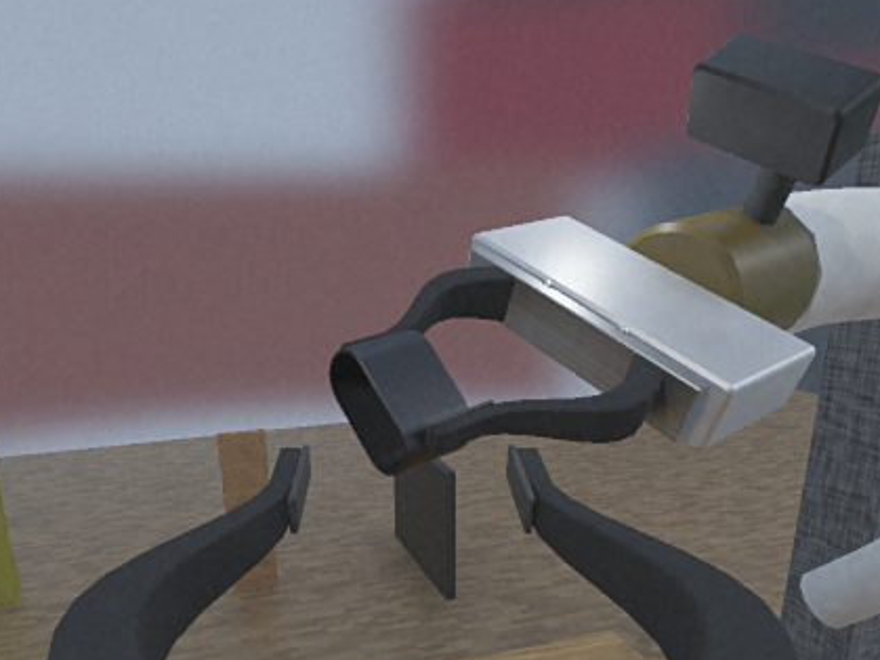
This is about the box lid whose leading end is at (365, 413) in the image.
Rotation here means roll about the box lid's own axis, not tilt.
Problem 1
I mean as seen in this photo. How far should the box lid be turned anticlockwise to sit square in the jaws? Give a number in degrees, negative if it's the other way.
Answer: 26
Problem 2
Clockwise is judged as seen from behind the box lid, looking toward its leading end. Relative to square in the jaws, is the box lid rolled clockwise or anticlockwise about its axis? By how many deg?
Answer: 26° anticlockwise
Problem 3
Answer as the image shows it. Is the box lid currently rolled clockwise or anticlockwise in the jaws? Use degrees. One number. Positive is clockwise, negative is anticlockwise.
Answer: 26
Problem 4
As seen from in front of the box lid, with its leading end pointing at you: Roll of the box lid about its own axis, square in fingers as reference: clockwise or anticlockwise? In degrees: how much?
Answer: 26° clockwise
